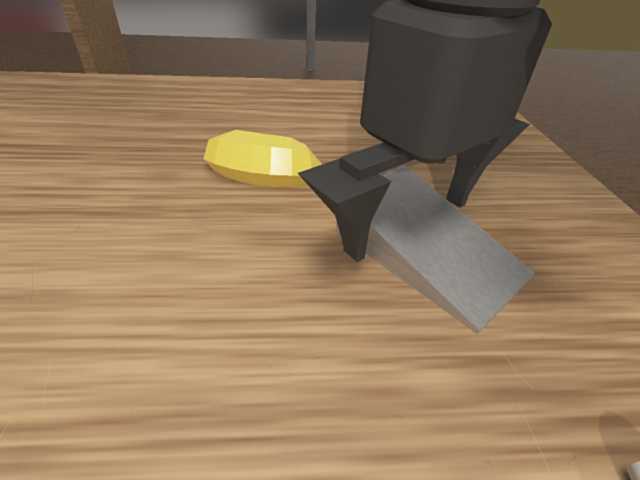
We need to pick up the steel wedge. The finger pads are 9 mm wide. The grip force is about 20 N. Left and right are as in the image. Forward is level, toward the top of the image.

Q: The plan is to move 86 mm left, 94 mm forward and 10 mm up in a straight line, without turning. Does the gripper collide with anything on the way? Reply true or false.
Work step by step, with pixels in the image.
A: Path of the gripper's tip: (409, 226) to (274, 133)
Height above the table: 11 mm to 21 mm
After 95 mm, a finger hits the banana at (248, 164).
Answer: true
